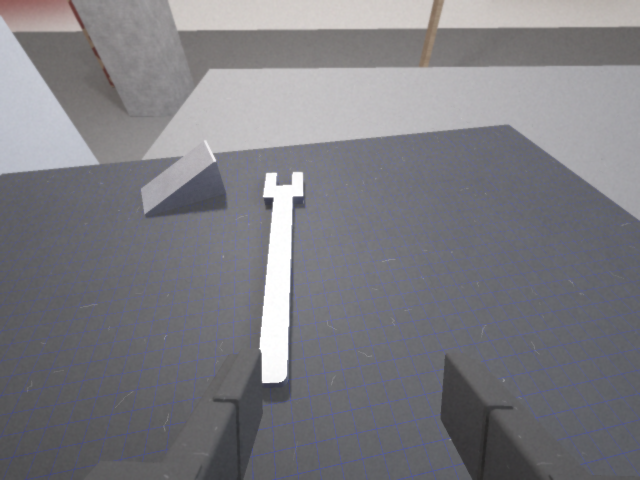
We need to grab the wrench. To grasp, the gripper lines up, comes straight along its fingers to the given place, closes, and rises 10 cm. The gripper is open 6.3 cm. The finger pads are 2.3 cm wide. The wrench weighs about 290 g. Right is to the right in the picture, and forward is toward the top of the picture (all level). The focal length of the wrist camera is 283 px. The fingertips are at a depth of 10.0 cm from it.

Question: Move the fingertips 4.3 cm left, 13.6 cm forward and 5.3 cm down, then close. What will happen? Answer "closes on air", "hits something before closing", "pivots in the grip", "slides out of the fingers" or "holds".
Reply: holds

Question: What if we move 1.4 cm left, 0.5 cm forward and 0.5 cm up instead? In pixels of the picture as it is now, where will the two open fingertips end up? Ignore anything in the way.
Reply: [223, 361] and [403, 365]

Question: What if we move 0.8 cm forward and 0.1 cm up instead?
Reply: [264, 359] and [436, 363]

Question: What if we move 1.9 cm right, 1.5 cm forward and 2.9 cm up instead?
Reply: [314, 301] and [517, 305]

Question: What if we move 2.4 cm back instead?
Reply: [251, 470] and [466, 477]
